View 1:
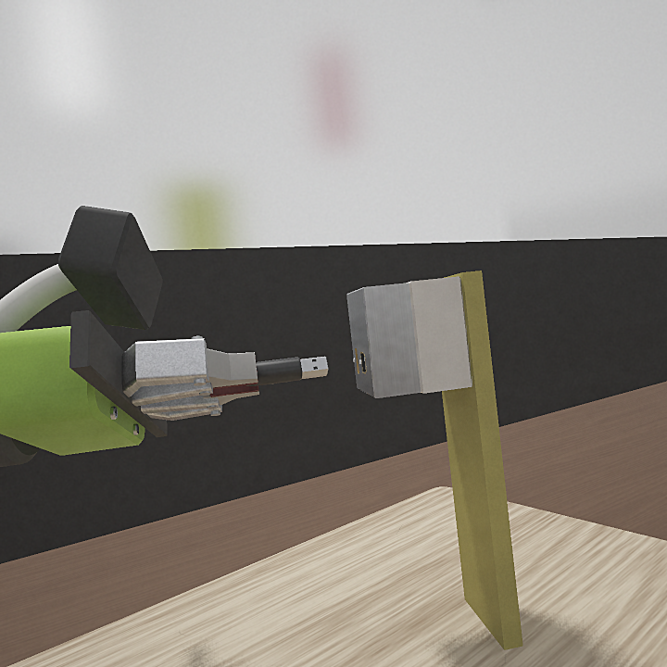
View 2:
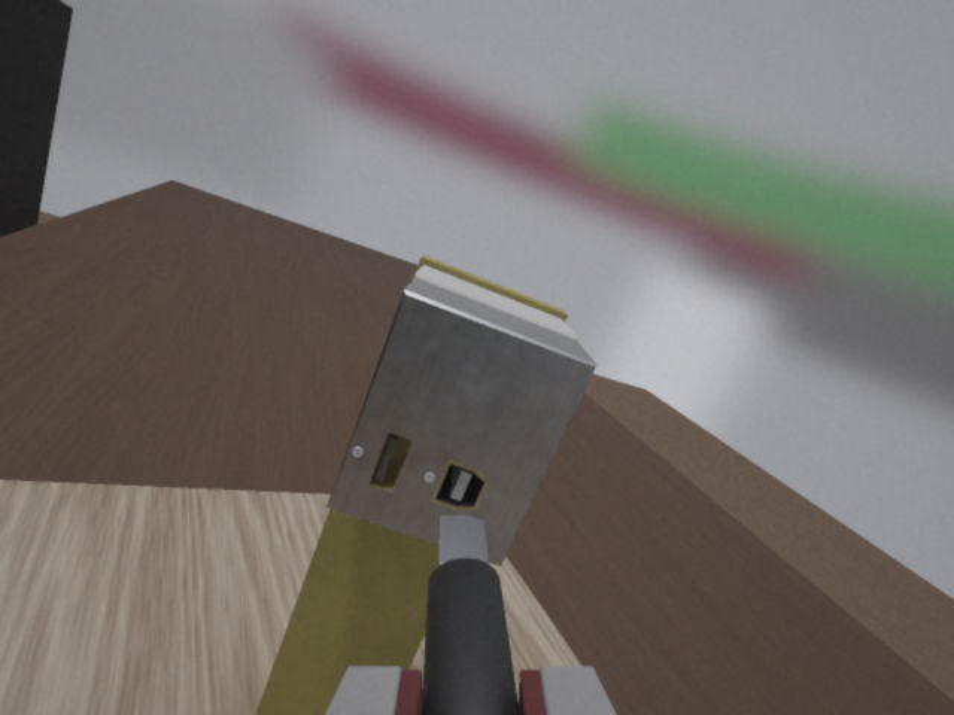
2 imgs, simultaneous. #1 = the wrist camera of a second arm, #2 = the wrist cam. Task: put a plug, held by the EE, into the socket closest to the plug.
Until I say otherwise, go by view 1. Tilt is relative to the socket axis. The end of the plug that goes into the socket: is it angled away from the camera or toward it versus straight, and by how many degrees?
Away from the camera, 3°
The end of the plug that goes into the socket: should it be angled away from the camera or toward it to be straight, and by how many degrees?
Toward the camera, 3°
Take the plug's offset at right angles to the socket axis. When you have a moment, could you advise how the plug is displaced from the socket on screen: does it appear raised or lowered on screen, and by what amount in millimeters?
Raised, 1 mm
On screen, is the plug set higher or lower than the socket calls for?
higher
